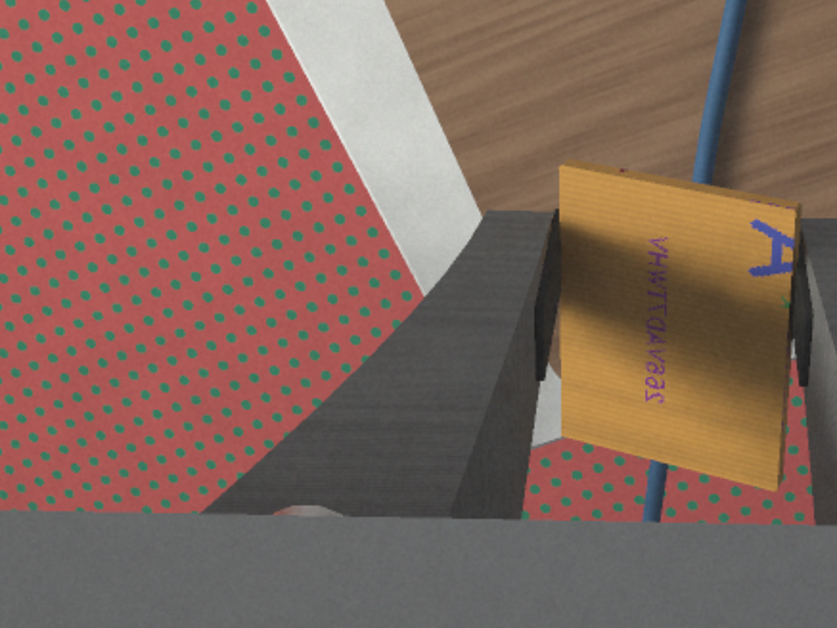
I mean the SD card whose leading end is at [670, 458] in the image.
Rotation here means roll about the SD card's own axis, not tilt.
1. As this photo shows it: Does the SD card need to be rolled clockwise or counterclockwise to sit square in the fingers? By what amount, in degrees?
Counterclockwise, 20°
